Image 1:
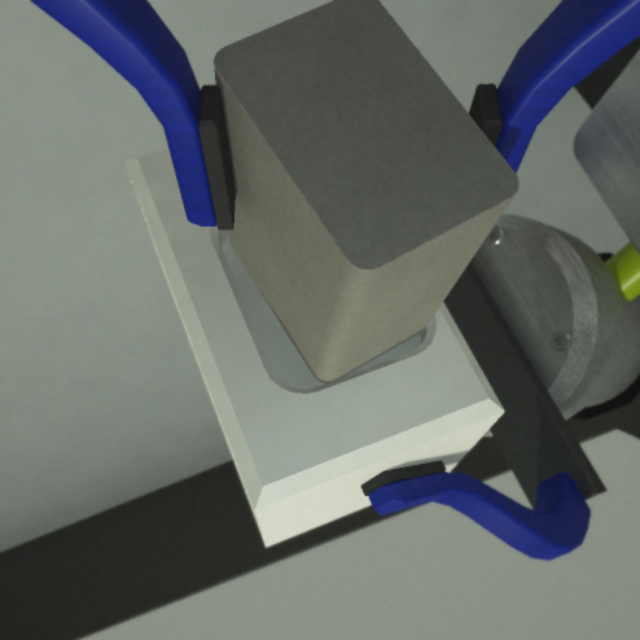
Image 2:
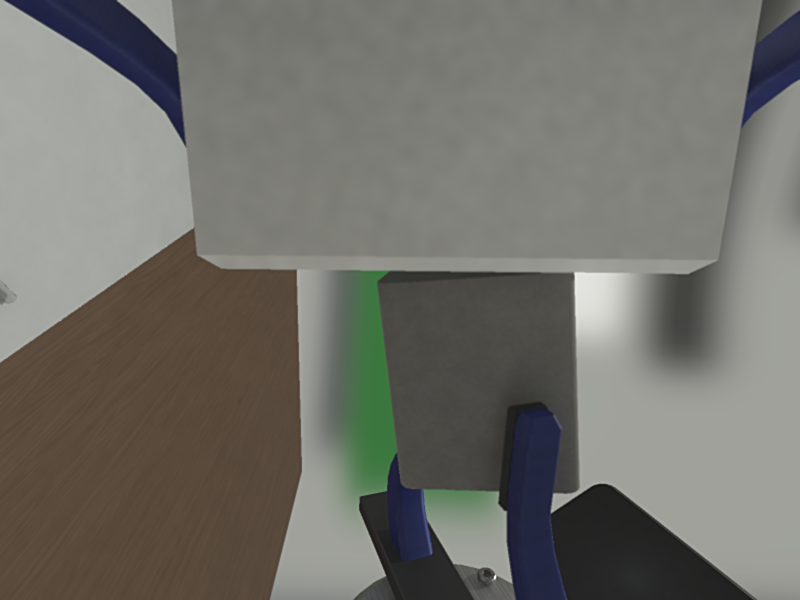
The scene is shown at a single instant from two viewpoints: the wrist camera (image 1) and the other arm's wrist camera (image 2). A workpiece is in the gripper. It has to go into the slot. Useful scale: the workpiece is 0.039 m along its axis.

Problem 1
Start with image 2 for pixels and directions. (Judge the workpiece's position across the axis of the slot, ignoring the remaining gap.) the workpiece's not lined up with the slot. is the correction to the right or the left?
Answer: to the left
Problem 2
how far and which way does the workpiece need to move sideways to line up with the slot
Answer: 2.7 mm left
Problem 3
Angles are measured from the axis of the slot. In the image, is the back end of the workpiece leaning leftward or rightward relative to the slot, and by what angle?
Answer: Rightward, 6°
